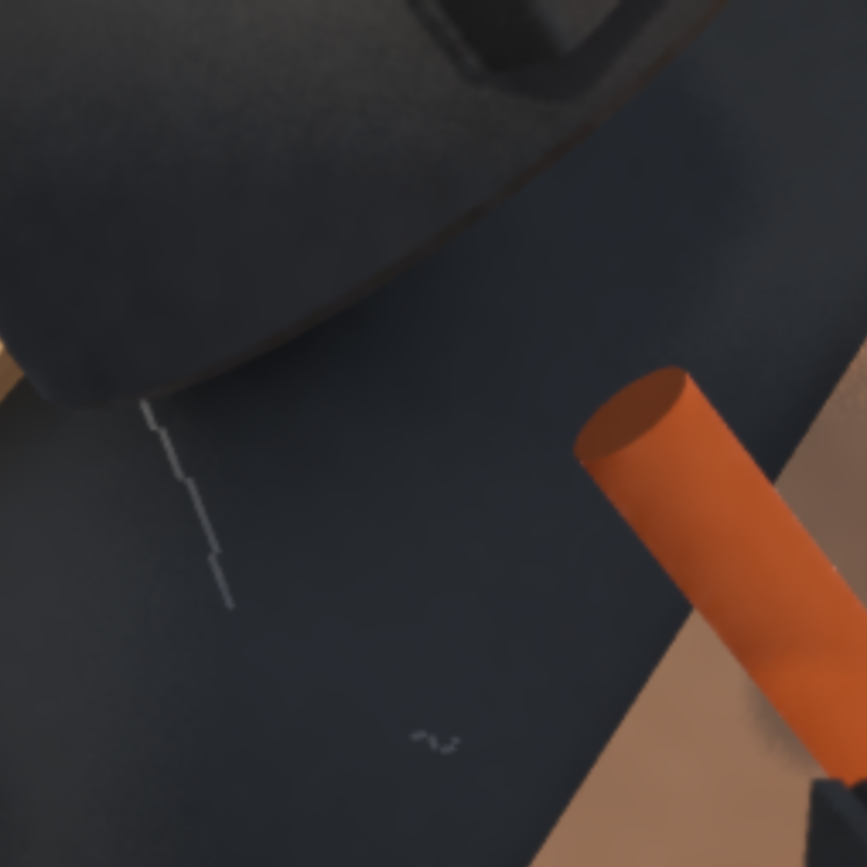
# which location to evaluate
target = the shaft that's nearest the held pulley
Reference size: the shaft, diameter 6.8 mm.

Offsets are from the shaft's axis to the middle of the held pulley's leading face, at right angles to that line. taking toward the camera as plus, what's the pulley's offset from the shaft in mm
+3.6 mm
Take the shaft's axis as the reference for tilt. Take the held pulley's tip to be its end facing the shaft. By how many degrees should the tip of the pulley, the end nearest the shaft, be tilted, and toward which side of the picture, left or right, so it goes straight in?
3° to the right
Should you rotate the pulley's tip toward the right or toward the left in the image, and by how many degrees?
Toward the right, 3°
